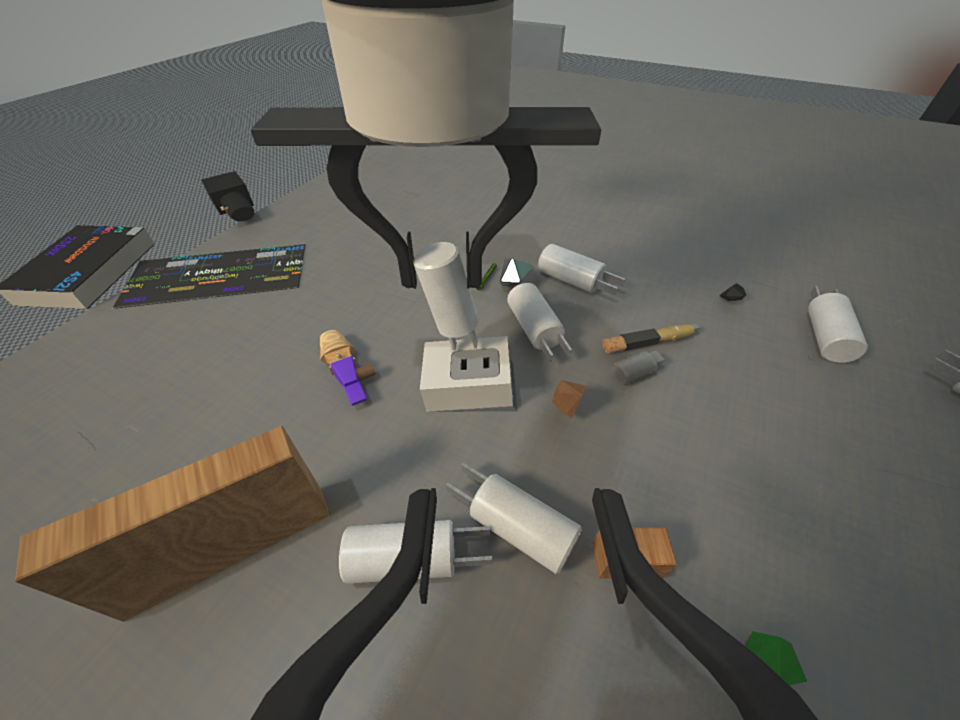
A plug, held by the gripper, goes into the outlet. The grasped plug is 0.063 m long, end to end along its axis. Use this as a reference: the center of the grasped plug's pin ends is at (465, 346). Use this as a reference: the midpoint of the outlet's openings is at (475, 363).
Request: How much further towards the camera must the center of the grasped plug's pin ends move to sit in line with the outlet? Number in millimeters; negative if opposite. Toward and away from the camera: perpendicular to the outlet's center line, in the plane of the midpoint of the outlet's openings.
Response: 12

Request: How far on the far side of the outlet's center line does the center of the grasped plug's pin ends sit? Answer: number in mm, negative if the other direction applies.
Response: 12

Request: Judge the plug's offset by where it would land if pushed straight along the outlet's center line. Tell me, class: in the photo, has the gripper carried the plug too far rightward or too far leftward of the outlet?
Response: It has carried it too far leftward.

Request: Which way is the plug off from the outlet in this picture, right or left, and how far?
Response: Left, 4 mm

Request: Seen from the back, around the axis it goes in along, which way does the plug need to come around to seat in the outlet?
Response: Counterclockwise

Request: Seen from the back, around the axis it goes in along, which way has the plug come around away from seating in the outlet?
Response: Clockwise

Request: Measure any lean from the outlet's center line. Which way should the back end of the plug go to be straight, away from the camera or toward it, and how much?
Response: Toward the camera, 2 degrees.

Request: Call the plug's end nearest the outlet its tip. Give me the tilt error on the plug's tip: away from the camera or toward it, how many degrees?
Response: Toward the camera, 2°

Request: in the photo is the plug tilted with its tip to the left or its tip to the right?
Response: right

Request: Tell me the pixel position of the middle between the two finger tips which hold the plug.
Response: (442, 285)

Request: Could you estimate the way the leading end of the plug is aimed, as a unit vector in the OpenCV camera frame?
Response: [0.21, 0.67, 0.71]

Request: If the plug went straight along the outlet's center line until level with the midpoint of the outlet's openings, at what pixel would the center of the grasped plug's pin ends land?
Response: (466, 349)
